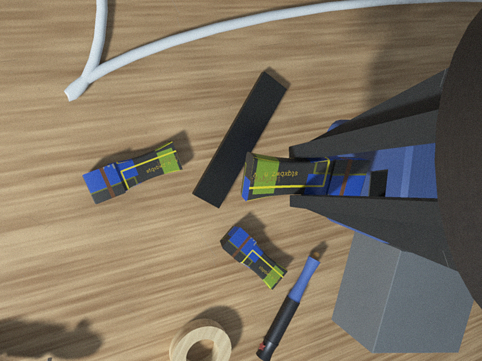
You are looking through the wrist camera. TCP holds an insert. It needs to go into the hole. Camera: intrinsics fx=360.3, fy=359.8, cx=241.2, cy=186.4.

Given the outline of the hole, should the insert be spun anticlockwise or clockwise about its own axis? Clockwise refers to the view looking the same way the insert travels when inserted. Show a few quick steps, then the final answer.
Across its tip, its midline runs from (353, 193) to (363, 157)
Matched to the hole, that would run from (356, 194) to (360, 156)
So it's rolled about 15° clockwise
=> anticlockwise
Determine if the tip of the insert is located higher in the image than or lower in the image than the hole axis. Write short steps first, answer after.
Tip at (358, 175), hole at (377, 189)
Gap along the axis ≈ 11.8 mm
Pushed straight in, it lands at (379, 175)
Its miss has a component of 13.6 px toward the top of the picture
Scale that way ≈ 2.25 px/mm
Offset = 13.6 / 2.25 = 6.0 mm
=> higher
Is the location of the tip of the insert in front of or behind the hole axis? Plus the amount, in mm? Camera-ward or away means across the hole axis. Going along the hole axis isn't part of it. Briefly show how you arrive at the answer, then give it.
Tip at (358, 175), hole at (377, 189)
Gap along the axis ≈ 11.8 mm
Pushed straight in, it lands at (379, 175)
Its miss has a component of 2.9 px toward the viewer
Scale that way ≈ 1.64 px/mm
Offset = 2.9 / 1.64 = 1.8 mm
=> 1.8 mm in front
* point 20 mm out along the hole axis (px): (340, 190)
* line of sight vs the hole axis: 47°
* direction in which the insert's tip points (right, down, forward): [0.93, -0.02, 0.38]
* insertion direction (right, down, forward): [0.93, -0.02, 0.38]
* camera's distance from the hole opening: 17.2 cm
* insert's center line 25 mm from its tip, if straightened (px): (308, 176)
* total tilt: 0°
